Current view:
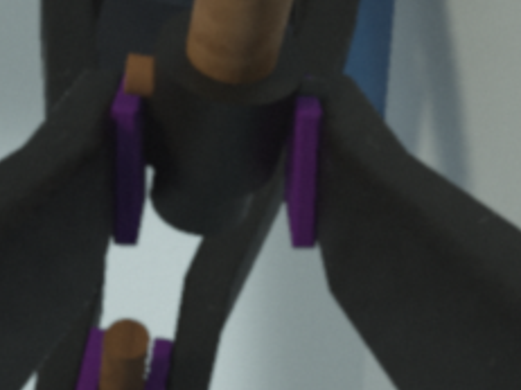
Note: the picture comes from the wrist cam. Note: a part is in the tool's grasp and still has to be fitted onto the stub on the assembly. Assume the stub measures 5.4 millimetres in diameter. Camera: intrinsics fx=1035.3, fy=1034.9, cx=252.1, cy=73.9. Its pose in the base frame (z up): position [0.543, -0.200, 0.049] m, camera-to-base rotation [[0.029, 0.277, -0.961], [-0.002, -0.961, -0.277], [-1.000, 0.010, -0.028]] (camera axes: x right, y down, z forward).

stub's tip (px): [127, 337]
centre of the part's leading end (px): [198, 199]
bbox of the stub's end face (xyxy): [103, 317, 150, 358]
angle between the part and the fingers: 64°
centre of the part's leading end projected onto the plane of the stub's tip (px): [184, 286]
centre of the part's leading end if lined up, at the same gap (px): [136, 250]

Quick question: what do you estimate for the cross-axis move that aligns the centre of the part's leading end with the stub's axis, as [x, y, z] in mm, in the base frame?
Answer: [7.3, -2.6, 6.4]

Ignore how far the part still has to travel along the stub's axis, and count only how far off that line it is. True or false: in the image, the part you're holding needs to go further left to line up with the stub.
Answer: True

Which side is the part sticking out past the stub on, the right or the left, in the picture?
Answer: right

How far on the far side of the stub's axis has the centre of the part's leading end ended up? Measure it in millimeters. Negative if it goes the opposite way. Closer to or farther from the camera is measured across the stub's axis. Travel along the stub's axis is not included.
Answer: 8

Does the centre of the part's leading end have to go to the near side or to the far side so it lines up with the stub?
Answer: near side

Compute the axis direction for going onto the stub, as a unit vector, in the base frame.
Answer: [-0.44, -0.89, 0.13]

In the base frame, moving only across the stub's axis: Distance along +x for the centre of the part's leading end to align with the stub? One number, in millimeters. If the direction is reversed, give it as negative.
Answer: 7

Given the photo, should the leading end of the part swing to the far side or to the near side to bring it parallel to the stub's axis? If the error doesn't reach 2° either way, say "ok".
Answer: ok

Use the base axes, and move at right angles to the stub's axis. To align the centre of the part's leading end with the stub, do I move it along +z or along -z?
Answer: +z

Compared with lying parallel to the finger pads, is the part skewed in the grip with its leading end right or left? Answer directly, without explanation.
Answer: left

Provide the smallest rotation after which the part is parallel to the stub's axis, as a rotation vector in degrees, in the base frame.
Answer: [2, -1, -1]

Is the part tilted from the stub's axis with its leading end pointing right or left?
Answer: left

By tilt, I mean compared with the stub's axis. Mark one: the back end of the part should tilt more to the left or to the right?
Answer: left
